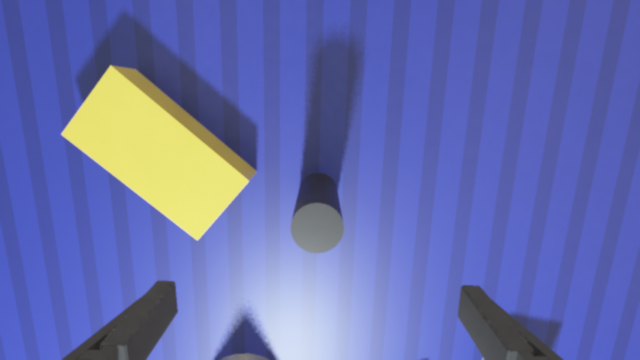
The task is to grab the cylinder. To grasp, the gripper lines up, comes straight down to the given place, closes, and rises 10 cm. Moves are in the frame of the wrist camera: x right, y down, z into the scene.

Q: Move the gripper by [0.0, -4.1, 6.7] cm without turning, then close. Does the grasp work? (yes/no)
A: no

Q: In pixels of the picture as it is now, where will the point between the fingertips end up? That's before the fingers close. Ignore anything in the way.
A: [318, 180]
